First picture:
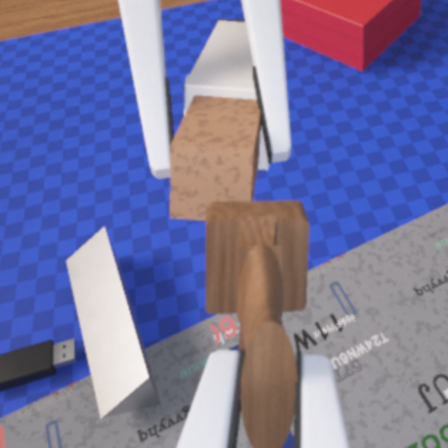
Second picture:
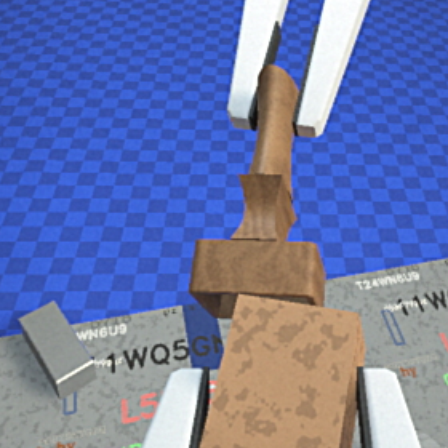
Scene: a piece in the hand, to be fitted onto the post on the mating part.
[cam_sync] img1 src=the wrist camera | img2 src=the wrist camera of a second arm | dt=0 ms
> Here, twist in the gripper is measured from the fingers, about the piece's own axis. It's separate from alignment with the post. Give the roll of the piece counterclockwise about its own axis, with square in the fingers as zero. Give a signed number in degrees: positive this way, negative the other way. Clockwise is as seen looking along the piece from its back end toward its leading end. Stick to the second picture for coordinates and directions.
0
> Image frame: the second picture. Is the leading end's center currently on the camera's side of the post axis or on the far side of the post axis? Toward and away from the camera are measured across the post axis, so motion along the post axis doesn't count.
Far side
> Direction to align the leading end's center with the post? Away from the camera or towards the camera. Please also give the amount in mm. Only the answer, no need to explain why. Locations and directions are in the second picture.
Towards, 18.7 mm
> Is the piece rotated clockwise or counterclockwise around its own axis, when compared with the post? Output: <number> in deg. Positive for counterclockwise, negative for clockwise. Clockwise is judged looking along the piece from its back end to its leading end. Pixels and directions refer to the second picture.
+2
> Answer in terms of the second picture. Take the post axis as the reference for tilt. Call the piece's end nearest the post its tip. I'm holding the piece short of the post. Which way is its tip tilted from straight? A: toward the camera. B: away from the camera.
B
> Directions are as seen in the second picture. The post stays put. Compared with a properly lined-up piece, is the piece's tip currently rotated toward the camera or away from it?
The tip is rotated 4° away from the camera.
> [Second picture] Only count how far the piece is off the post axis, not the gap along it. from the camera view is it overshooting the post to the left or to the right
to the left
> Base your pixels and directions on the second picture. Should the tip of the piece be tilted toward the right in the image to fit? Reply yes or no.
no
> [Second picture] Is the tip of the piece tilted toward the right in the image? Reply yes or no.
yes
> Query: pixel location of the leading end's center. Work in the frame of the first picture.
(254, 245)
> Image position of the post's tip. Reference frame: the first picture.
(210, 185)
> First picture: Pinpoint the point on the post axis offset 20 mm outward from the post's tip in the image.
(200, 222)
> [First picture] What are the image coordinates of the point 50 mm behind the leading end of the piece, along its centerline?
(266, 360)
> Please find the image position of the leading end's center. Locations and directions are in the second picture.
(259, 308)
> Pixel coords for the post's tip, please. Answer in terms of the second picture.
(305, 322)
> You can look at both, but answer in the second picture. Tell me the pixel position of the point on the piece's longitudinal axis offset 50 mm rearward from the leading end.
(276, 124)
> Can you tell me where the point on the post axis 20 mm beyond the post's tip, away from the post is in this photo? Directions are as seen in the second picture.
(322, 235)
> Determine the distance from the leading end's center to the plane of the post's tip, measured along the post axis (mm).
5.9 mm
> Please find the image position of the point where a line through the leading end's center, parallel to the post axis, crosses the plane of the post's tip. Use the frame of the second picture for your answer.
(253, 333)
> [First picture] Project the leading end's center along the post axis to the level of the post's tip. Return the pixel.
(256, 234)
